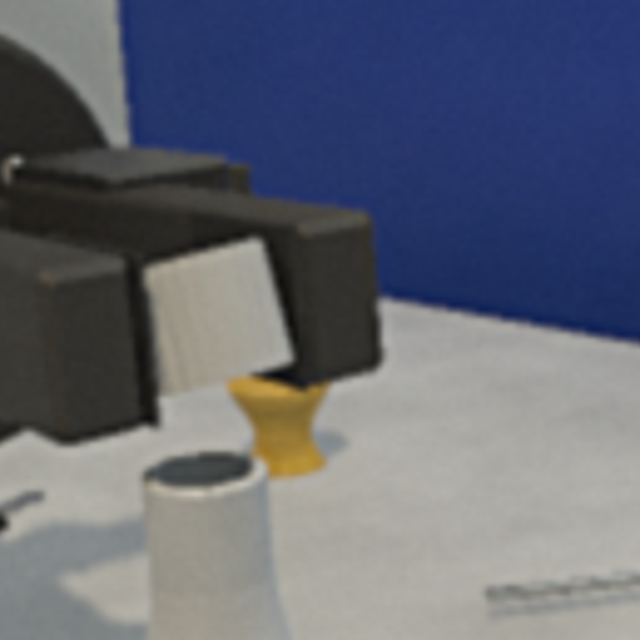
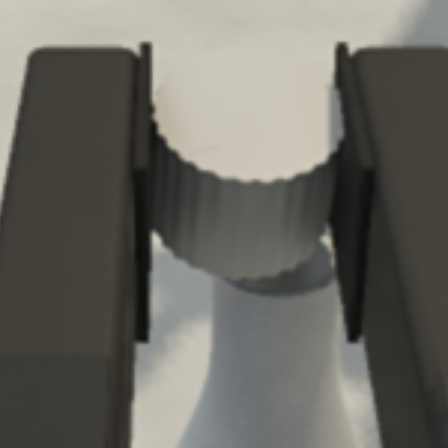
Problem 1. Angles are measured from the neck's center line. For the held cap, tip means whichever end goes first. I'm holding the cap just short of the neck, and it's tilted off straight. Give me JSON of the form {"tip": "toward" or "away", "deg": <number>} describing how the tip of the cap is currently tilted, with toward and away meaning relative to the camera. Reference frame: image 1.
{"tip": "toward", "deg": 13}
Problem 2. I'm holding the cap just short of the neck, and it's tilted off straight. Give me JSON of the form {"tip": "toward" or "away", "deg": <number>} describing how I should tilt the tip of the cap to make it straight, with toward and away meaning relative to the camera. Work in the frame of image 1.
{"tip": "away", "deg": 13}
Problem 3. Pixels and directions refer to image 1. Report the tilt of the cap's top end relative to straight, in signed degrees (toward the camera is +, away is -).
-13°
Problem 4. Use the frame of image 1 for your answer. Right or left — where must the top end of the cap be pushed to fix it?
It must be pushed to the right.
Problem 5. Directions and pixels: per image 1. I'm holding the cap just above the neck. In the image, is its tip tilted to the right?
Yes
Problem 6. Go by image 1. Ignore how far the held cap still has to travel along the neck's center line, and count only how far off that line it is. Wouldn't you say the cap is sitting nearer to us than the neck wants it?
No
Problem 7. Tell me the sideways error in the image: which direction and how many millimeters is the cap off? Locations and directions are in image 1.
Right, 2 mm
